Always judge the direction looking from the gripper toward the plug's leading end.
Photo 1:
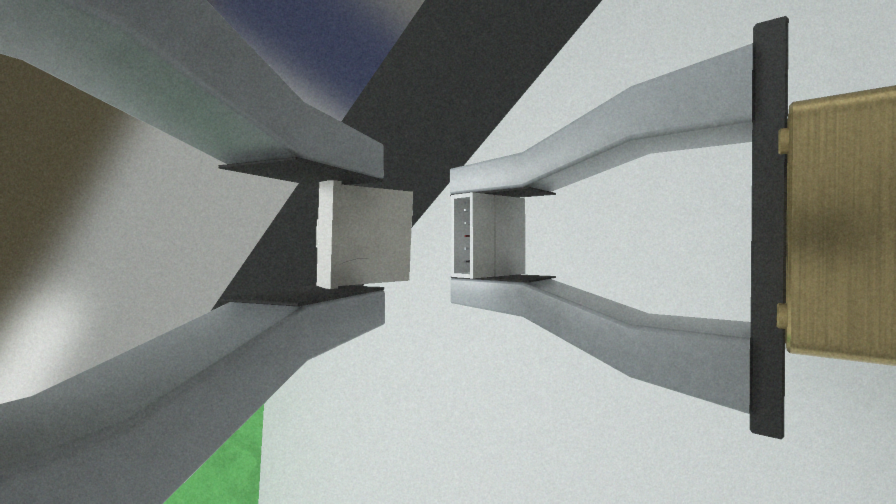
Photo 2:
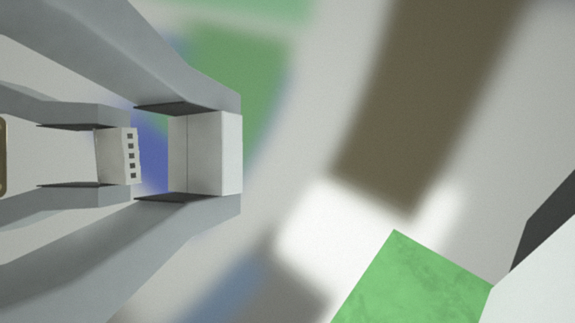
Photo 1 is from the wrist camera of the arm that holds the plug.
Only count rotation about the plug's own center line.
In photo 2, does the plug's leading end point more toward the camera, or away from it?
Toward
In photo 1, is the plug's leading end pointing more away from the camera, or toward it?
Away
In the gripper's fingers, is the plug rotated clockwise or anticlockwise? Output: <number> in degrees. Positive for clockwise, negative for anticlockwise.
5
